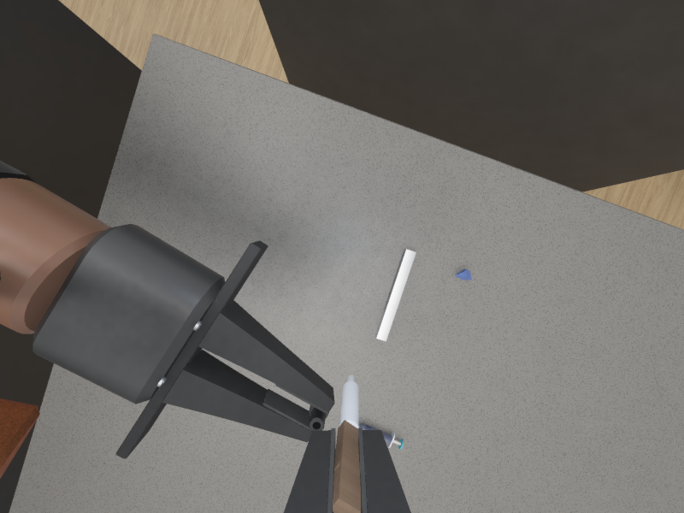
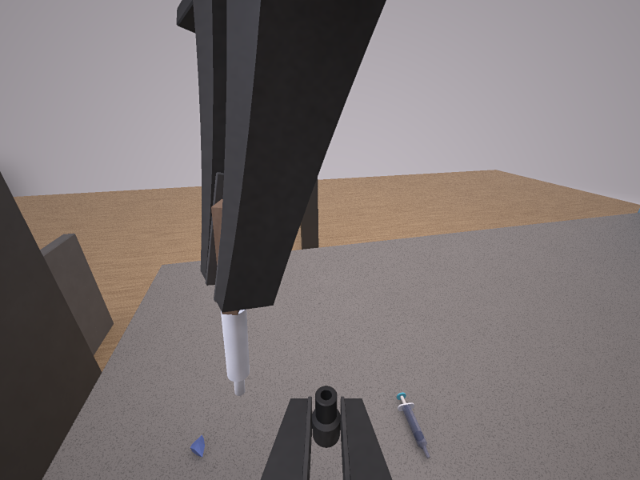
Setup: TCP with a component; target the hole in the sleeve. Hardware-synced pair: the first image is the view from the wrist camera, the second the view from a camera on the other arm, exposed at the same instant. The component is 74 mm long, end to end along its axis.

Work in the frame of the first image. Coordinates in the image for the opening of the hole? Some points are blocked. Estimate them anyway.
(316, 425)

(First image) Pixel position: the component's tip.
(351, 377)

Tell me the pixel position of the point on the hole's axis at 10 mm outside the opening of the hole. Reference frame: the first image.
(314, 437)

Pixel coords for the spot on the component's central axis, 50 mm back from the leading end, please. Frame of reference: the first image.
(348, 447)

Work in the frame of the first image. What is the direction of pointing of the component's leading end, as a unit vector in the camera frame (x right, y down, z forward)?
[0.03, -0.14, 0.99]

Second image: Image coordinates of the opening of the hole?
(326, 394)

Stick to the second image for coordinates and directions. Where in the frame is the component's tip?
(240, 391)

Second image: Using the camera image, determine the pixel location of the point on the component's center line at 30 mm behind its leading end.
(235, 331)

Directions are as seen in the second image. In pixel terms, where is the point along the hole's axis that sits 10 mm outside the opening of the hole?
(326, 376)

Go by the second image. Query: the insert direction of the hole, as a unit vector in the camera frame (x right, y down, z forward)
[0.00, 0.90, 0.44]

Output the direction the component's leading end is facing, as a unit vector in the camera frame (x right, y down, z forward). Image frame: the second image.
[-0.08, 0.90, 0.43]

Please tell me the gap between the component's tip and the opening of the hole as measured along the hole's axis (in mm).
0.8 mm

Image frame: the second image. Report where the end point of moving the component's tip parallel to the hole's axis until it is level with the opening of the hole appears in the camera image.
(240, 393)

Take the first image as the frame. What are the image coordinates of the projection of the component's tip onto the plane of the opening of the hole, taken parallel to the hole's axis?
(351, 377)

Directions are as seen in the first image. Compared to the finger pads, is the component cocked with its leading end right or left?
Right

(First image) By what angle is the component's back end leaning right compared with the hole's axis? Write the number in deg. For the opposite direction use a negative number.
-2

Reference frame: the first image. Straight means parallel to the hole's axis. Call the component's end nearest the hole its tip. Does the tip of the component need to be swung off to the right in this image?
No.

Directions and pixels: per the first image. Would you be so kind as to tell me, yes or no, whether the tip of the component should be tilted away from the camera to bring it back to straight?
Yes

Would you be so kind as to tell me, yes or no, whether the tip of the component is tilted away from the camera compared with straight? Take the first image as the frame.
No

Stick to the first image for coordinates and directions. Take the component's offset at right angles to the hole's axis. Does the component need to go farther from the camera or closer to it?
Farther from the camera, by 28.3 mm.

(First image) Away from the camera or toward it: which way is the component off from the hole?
toward

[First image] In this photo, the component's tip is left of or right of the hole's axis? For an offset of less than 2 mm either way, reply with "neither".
Right

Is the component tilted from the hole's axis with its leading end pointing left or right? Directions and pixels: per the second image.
Left

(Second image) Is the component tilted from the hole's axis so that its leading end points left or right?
Left
